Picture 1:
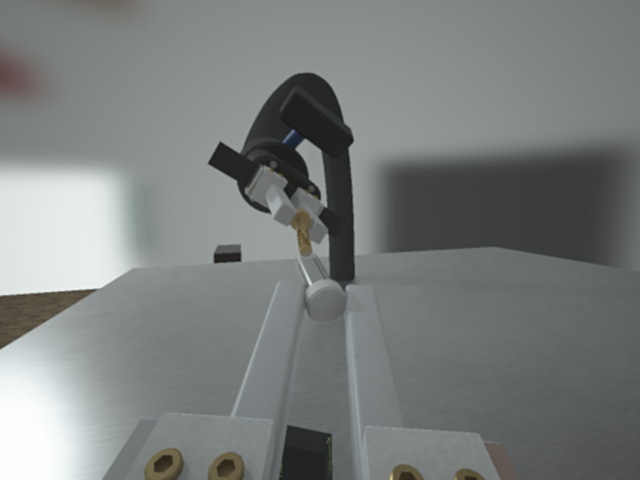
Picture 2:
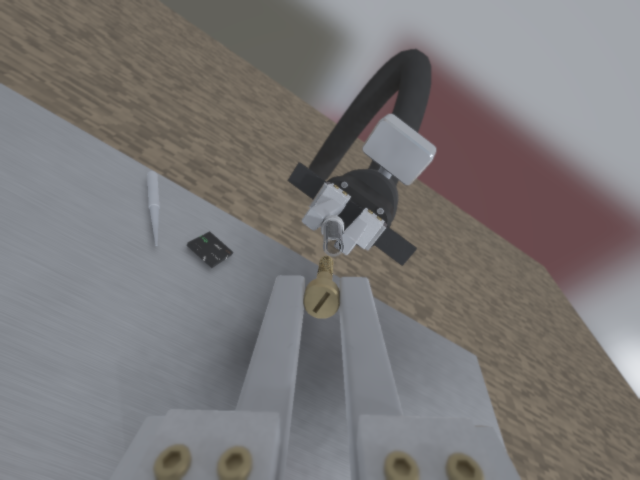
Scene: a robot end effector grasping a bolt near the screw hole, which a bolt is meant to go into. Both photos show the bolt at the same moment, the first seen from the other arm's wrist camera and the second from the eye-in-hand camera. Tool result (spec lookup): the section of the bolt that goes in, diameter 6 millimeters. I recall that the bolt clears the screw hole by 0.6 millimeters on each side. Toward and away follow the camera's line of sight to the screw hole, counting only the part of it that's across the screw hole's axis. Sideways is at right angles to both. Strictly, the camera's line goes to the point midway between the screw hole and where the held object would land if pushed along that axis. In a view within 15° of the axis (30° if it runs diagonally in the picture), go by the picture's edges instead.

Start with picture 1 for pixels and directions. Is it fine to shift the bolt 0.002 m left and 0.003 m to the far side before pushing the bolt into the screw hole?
No. That move goes the wrong way. Tilt the bolt's tail end 8 deg left and 2 deg to the far side, pivoting on its leading end. Shift the bolt 0.002 m left and 0.003 m to the near side. Then guide it straight in.
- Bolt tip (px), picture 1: (305, 251)
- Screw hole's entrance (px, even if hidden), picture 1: (307, 263)
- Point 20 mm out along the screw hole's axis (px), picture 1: (298, 244)
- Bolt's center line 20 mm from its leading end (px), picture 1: (302, 232)
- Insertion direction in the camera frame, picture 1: [0.24, 0.36, -0.90]
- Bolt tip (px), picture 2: (326, 262)
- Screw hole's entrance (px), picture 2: (333, 247)
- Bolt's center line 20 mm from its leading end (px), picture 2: (324, 279)
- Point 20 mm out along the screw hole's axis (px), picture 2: (334, 266)
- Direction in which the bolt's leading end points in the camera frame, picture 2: [0.06, -0.24, 0.97]
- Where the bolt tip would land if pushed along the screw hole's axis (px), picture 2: (326, 246)
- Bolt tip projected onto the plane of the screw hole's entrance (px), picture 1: (314, 267)
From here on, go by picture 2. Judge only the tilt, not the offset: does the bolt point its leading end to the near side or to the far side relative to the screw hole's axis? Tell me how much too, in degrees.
Far side, 8 deg
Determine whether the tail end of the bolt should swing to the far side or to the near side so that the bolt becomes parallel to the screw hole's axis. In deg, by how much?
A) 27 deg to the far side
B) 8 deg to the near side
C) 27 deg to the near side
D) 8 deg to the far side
D
